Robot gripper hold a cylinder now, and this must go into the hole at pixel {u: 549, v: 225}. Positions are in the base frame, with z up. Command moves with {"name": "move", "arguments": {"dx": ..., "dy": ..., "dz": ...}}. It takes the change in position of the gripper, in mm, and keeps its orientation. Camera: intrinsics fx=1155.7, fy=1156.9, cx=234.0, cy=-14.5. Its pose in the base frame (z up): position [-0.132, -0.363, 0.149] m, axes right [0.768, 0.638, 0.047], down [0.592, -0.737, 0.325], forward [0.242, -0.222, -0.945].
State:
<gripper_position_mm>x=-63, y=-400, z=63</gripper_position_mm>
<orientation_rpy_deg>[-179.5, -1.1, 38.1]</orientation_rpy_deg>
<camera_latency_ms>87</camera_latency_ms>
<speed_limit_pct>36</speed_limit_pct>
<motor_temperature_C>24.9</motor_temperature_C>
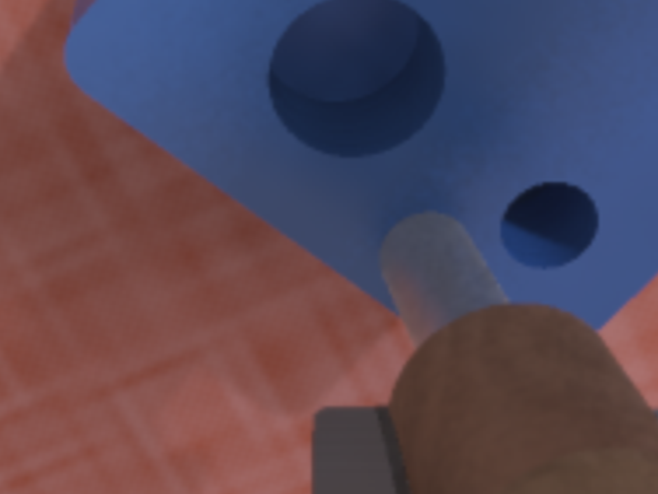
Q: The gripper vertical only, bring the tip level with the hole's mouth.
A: {"name": "move", "arguments": {"dx": 0, "dy": 0, "dz": -1}}
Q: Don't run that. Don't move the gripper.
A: {"name": "move", "arguments": {"dx": 0, "dy": 0, "dz": 0}}
